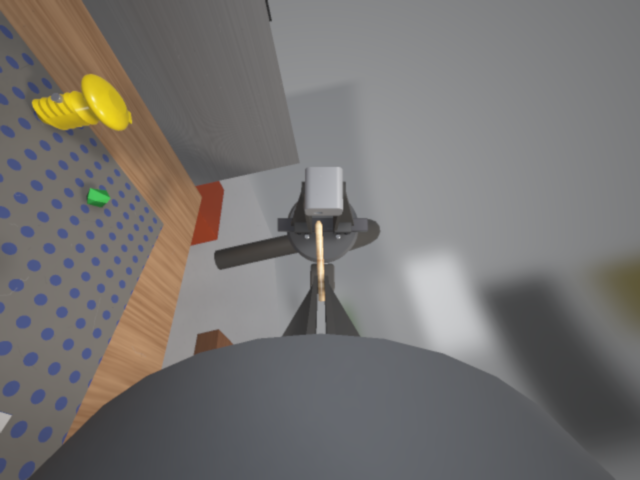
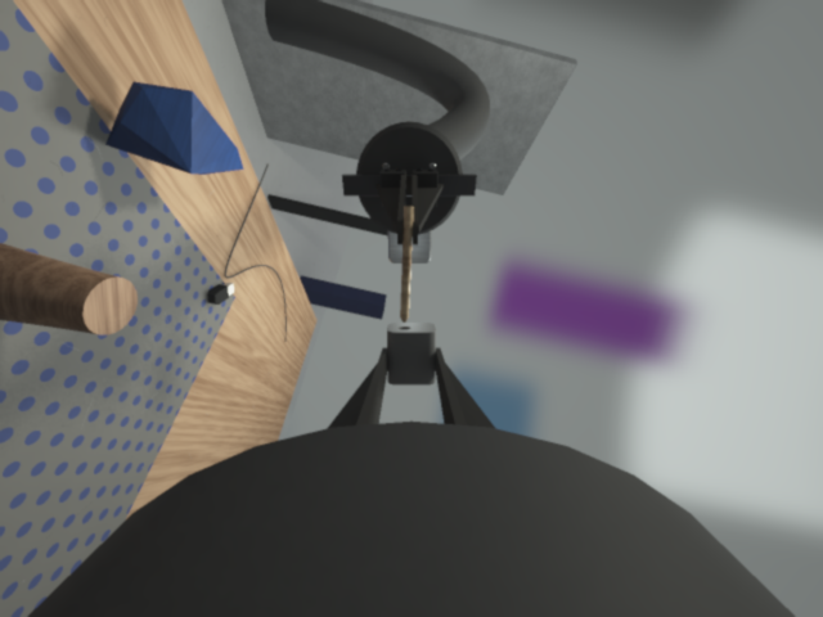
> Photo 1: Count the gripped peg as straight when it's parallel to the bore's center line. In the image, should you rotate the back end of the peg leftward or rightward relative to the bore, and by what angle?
Leftward, 3°
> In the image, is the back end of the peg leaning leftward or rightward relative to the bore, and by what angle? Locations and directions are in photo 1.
Rightward, 3°
